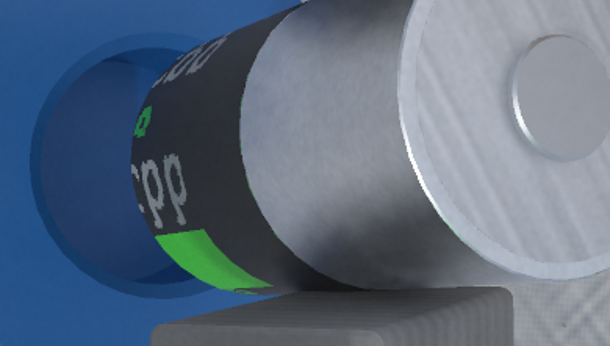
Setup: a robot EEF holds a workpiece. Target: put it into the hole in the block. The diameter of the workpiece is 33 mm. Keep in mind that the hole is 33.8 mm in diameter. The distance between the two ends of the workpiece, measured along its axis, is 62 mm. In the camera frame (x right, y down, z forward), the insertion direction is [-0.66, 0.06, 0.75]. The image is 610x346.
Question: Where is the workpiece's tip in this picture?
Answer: (261, 163)
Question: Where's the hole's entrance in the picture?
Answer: (168, 164)
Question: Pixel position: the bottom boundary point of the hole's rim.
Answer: (184, 282)
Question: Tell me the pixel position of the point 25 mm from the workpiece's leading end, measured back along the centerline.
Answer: (359, 142)
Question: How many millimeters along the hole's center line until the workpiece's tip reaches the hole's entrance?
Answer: 28 mm
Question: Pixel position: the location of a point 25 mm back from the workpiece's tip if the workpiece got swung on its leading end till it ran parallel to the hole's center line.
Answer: (364, 151)
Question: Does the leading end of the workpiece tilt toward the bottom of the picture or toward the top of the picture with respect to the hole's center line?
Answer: down
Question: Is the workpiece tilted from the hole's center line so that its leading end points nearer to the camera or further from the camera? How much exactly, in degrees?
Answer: further, 1 degree
